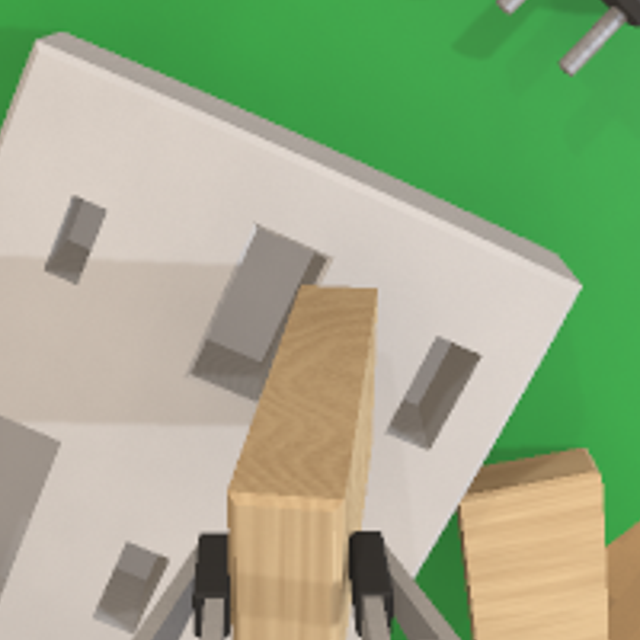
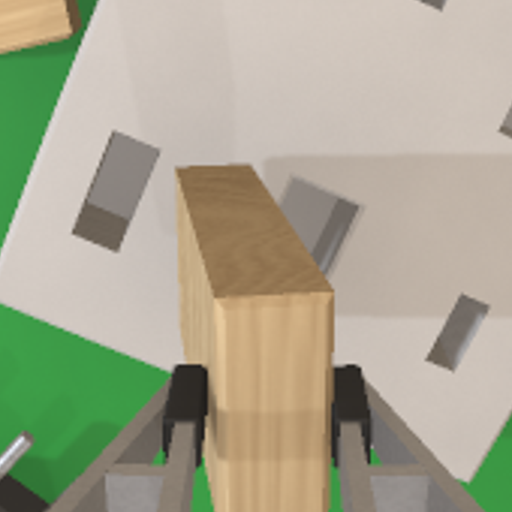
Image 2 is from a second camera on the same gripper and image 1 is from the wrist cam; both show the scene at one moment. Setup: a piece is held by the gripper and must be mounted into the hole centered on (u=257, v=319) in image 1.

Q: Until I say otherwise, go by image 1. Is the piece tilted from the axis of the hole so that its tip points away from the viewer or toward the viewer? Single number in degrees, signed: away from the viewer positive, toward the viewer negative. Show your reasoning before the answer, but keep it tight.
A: Tip at (338, 365)
50 mm back along its center line: (310, 492)
If it were straight, that would be at (347, 483)
The difference has a component of 10.3 px away from the viewer
At about 5.44 px/mm, that's 10.3 / 5.44 = 1.9 mm
Its rear end leans asin(1.9 / 50) = 2° that way, so its tip points toward the viewer
Answer: -2
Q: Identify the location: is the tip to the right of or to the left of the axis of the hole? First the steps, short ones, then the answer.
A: Tip at (338, 365), hole at (257, 319)
Gap along the axis ≈ 7.8 mm
Pushed straight in, it lands at (337, 351)
Its miss has a component of 80.4 px to the right
Scale that way ≈ 4.78 px/mm
Offset = 80.4 / 4.78 = 16.8 mm
Answer: Right
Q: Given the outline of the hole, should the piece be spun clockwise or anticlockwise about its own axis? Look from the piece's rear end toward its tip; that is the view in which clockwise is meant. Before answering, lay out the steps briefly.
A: Across its tip, its midline runs from (306, 363) to (369, 367)
Matched to the hole, that would run from (309, 352) to (366, 378)
So it's rolled about 24° anticlockwise
Answer: Clockwise
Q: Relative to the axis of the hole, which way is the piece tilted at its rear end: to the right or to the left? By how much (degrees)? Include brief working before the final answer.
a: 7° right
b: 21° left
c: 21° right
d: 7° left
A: Tip at (338, 365)
50 mm back along its center line: (310, 492)
If it were straight, that would be at (347, 483)
The difference has a component of 36.9 px to the left
At about 6.24 px/mm, that's 36.9 / 6.24 = 5.9 mm
Its rear end leans asin(5.9 / 50) = 7° that way, so its tip points to the right
Answer: d
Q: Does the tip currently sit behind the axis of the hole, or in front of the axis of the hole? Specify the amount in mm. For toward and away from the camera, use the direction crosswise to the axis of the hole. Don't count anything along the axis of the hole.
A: Behind, 6.9 mm
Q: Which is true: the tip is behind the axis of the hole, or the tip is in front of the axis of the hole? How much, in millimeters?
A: Behind, 6.9 mm
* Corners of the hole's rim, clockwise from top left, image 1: (257, 229), (327, 260), (257, 404), (189, 376)
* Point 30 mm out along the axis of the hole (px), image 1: (250, 375)
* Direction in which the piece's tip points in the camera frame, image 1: [0.13, -0.34, 0.93]
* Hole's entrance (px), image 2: (292, 265)
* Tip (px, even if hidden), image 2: (213, 247)
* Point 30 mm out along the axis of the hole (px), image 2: (301, 320)
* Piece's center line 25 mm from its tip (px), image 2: (227, 286)
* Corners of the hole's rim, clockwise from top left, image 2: (293, 178), (360, 207), (291, 347), (226, 322)
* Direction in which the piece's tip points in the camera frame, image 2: [-0.12, -0.25, 0.96]
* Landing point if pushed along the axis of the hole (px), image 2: (214, 235)
